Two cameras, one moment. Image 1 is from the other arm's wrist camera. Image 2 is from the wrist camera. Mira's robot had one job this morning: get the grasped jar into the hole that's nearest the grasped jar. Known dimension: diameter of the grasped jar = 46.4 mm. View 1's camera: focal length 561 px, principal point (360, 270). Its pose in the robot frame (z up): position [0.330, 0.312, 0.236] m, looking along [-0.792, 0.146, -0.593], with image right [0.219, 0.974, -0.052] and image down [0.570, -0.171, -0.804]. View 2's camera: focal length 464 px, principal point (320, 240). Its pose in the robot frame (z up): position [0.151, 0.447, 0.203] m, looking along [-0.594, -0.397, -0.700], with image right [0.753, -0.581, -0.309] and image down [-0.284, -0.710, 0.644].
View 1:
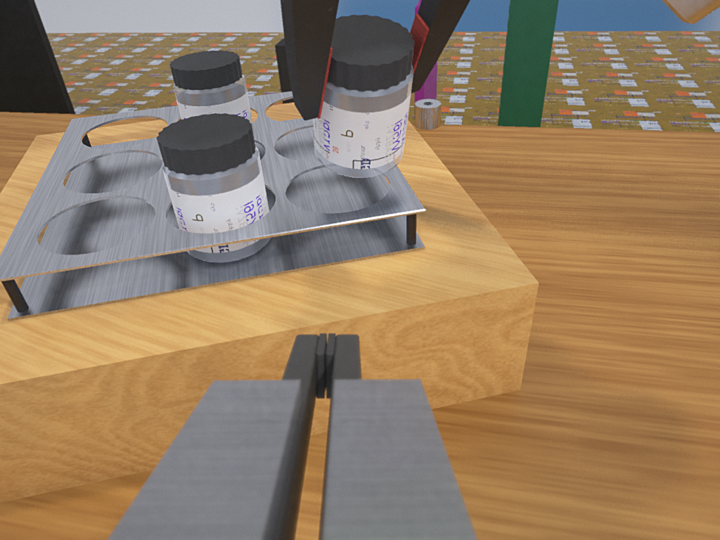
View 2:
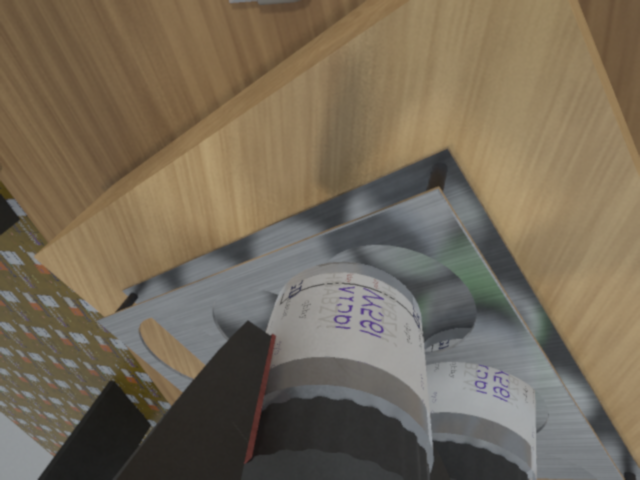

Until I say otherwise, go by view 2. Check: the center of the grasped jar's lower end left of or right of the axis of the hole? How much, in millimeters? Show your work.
Leading end at (347, 318), hole at (392, 305)
Gap along the axis ≈ 15.9 mm
Pushed straight in, it lands at (359, 282)
Its miss has a component of 38.2 px left
Scale that way ≈ 2.93 px/mm
Offset = 38.2 / 2.93 = 13.0 mm
So: 13.0 mm left
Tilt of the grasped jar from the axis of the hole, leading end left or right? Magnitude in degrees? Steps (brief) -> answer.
Leading end at (347, 318)
50 mm back along its center line: (330, 464)
If it were straight, that would be at (292, 474)
The difference has a component of 34.1 px right
At about 4.28 px/mm, that's 34.1 / 4.28 = 8.0 mm
Its rear end leans asin(8.0 / 50) = 9° that way, so its leading end points left
So: 9° left
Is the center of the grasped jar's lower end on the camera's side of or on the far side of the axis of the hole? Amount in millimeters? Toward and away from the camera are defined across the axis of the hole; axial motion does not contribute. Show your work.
View 2: leading end at (347, 318), hole at (392, 305)
View 1: leading end at (358, 150), hole at (337, 186)
Let g be the gap along the axis, d the offset away from view 2's camera, and s the offset to the right in view 2
s ≈ -13.1 mm
In view 2 it looks 7.9 mm out along the axis: 0.77 g + 0.64 d + 0.03 s = 7.9
In view 1 it looks 12.5 mm across the axis (right is positive): -0.81 d - 0.58 s = 12.5
Solving: g = 15.8 mm, d = -6.1 mm
So: 6.1 mm to the camera's side
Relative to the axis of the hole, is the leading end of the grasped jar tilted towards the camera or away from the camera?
Away
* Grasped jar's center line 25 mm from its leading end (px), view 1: (360, 109)
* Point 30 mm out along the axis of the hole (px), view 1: (333, 132)
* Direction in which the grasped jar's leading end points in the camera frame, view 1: [-0.04, 0.64, 0.77]
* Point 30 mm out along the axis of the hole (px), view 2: (372, 379)
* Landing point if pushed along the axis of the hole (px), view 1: (360, 178)
